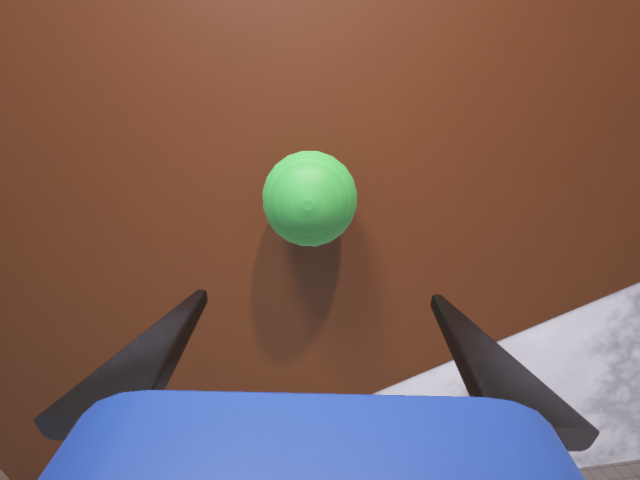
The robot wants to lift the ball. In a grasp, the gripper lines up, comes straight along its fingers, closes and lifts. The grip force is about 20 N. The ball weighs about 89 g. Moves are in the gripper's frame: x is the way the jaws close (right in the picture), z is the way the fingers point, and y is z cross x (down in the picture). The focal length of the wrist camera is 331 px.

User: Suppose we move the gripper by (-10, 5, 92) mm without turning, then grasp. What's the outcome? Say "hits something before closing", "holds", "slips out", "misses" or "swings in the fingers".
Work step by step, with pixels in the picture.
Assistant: Open fingertips: (237, 213) and (373, 216)
Their height above the table: 54 mm
Way in: clear.
The fingers overlap it by 11 mm from their tips.
They meet a corner or a slope.
That's too steep for friction to hold.
Answer: slips out
